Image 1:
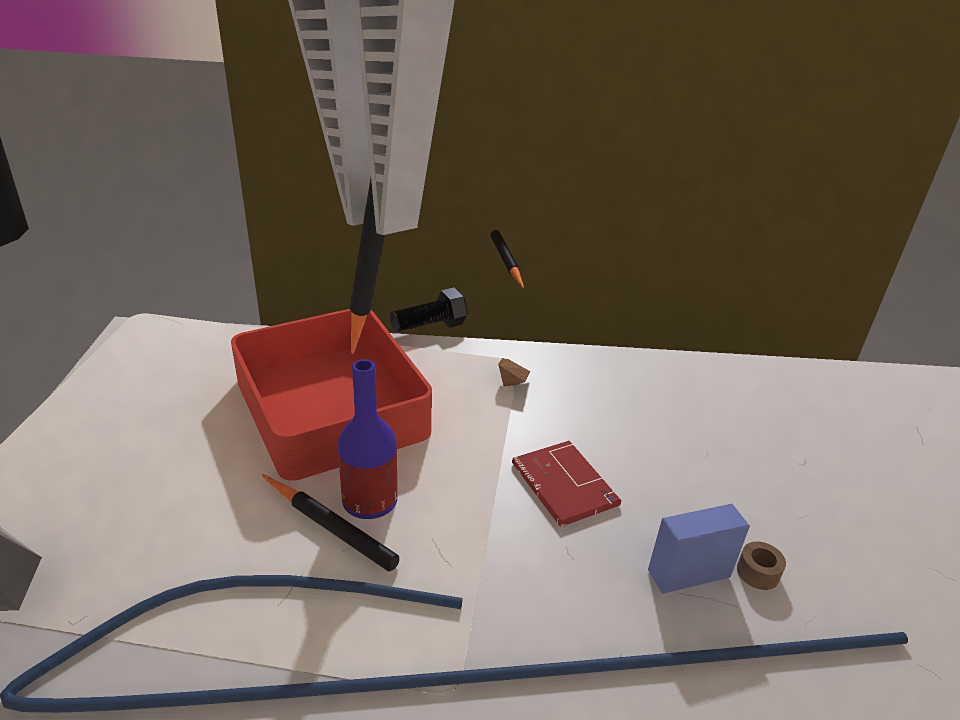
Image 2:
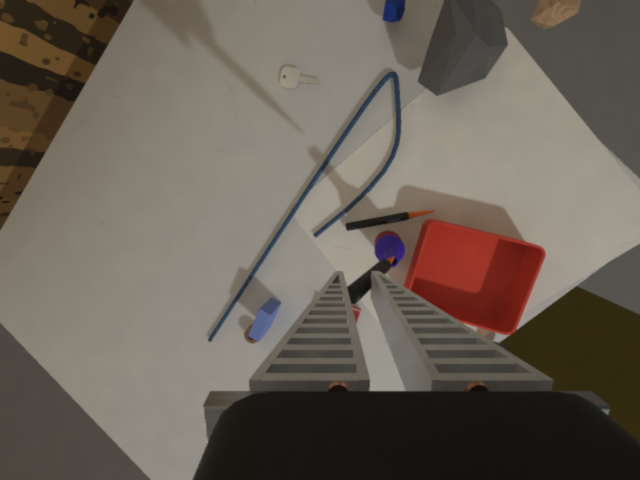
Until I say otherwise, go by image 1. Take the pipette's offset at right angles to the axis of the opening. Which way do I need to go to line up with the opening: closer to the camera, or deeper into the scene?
Deeper into the scene.
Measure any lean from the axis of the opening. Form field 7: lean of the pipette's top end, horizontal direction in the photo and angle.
Right, 9°
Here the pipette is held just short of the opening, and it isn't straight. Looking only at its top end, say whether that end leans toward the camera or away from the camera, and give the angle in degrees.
Toward the camera, 13°
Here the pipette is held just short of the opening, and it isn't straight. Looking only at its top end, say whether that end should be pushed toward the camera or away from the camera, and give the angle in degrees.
Away from the camera, 13°
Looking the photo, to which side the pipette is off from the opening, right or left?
Left
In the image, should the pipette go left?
No
